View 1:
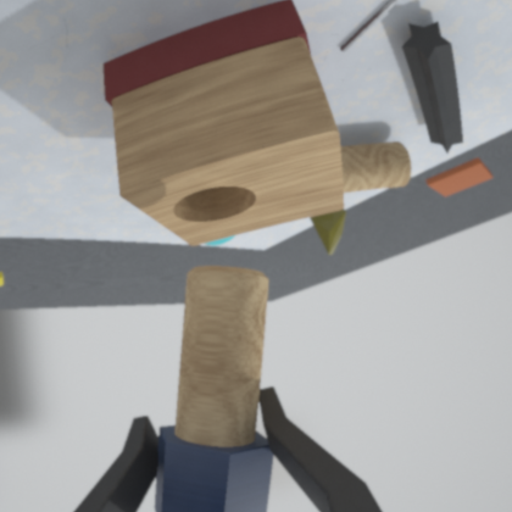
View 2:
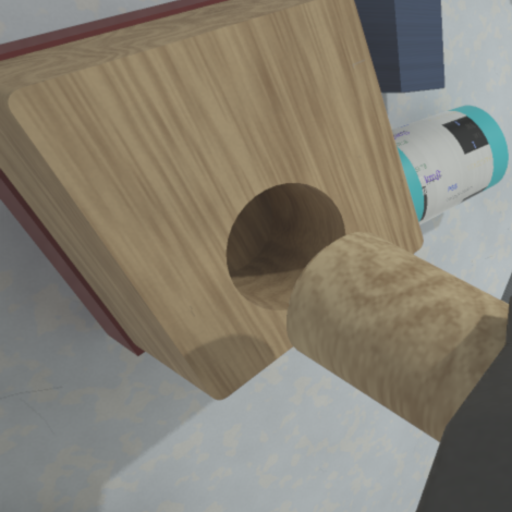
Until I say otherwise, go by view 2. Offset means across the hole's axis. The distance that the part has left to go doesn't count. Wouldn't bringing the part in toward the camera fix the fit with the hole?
No
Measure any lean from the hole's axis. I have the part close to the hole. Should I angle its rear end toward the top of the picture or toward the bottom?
Top
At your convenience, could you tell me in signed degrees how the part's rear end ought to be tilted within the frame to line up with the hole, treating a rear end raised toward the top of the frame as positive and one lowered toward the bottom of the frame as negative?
+7°
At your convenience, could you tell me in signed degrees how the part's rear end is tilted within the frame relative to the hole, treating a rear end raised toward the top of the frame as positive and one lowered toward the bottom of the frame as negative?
-7°
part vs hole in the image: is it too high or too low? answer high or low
low
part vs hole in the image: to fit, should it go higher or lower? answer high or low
high
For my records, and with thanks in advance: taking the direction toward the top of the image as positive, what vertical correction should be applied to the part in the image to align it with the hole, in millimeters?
+6 mm
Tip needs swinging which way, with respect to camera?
Away from the camera.
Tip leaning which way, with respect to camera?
Toward the camera.
